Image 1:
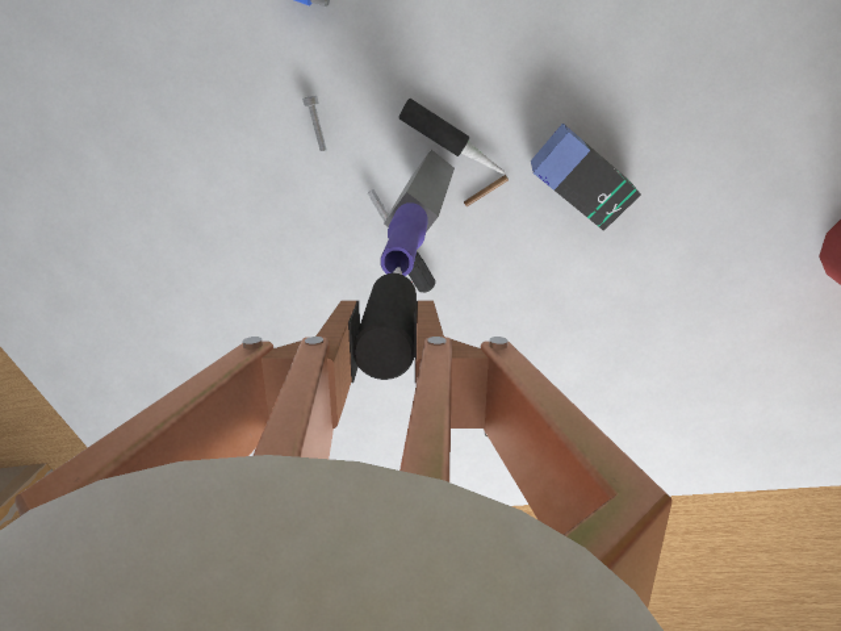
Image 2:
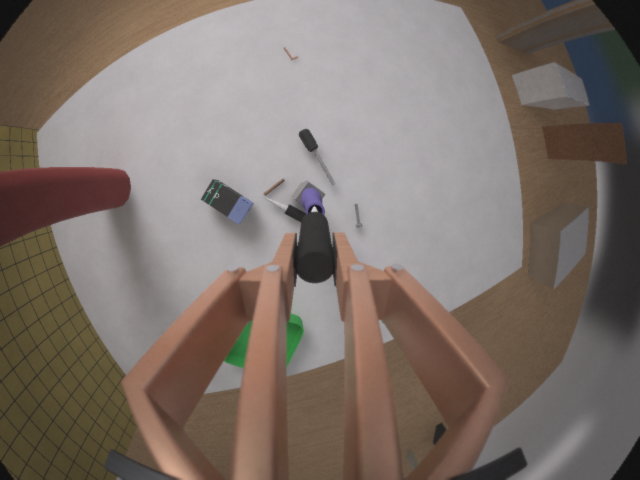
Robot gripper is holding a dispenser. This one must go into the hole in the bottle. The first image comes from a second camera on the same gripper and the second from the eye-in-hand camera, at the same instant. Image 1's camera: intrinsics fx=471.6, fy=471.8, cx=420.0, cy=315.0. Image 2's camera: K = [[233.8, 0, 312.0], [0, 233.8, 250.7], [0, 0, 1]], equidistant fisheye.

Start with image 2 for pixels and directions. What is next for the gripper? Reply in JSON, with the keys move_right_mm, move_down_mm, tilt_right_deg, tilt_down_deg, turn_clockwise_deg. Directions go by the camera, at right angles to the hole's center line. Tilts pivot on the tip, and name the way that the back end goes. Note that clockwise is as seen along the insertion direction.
{"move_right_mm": 0.8, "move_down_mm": 3.5, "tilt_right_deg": 3, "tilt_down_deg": -5, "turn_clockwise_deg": 0}
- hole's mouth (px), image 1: (396, 262)
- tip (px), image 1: (398, 269)
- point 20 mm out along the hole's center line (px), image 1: (392, 276)
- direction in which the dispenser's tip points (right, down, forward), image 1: [0.00, -0.34, 0.94]
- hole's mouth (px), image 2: (315, 211)
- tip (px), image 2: (314, 207)
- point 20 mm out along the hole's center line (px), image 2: (317, 217)
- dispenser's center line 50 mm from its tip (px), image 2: (314, 228)
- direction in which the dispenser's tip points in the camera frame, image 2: [0.01, -0.44, 0.90]
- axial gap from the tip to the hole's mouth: 0.3 mm
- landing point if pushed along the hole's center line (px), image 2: (314, 207)
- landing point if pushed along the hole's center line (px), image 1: (398, 269)
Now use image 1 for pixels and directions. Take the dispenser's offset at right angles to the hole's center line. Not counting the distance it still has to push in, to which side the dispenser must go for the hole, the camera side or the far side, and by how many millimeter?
To the camera side, 3.1 mm.
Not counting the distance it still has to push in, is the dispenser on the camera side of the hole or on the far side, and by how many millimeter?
On the far side, 3.1 mm.
